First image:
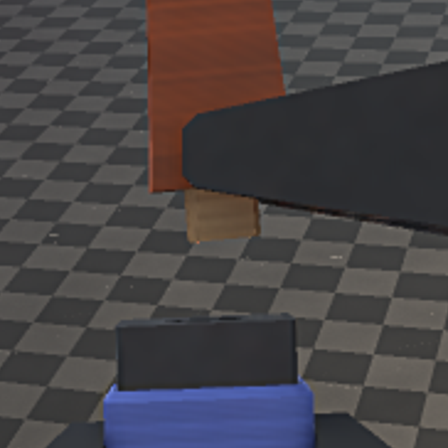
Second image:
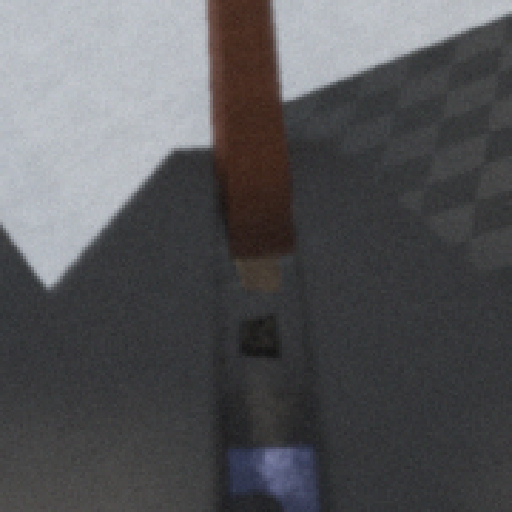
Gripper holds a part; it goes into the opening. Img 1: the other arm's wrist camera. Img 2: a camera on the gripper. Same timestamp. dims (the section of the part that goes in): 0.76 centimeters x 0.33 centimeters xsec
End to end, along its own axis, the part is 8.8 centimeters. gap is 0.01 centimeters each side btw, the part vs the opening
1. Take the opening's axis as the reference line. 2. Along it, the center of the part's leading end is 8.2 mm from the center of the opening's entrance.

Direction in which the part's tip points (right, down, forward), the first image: [0.09, 0.99, 0.13]
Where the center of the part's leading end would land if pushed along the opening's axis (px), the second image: (262, 350)
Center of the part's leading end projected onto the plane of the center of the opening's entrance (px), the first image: (229, 318)
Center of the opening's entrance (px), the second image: (259, 335)
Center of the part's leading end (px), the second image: (257, 274)
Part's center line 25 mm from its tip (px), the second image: (239, 15)
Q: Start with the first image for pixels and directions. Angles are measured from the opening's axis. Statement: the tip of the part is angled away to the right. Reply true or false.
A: true
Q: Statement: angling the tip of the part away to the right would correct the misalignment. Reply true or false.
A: false
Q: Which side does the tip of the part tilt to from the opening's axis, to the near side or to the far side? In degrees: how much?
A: 0°
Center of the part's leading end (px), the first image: (226, 239)
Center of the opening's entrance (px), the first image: (205, 319)
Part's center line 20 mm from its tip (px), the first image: (210, 40)
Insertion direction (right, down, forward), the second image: [0.08, 0.89, 0.44]
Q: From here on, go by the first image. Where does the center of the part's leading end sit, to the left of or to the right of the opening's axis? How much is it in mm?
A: Right, 2.5 mm
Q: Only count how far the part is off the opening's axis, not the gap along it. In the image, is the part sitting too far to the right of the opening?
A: Yes
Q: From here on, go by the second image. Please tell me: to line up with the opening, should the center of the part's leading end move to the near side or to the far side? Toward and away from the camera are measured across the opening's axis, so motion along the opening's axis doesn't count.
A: Far side
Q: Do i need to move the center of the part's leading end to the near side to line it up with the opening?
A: No
